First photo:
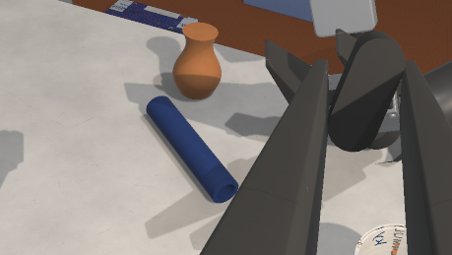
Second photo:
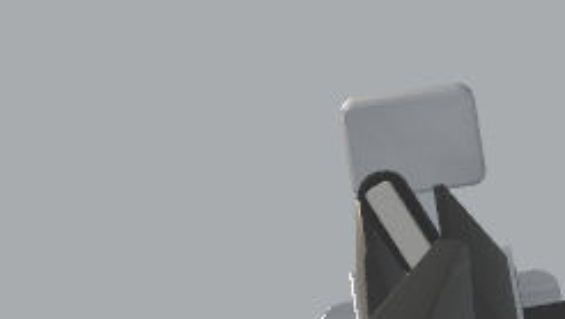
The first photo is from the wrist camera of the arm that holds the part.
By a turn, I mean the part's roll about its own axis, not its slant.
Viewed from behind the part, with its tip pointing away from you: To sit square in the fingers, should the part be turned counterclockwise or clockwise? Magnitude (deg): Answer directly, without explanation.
Counterclockwise, 22°
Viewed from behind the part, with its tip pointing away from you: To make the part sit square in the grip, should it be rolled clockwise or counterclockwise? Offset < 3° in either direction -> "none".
Counterclockwise
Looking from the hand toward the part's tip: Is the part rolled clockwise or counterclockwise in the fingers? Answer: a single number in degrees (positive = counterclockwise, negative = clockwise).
-22
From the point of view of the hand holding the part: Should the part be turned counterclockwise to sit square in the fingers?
Yes
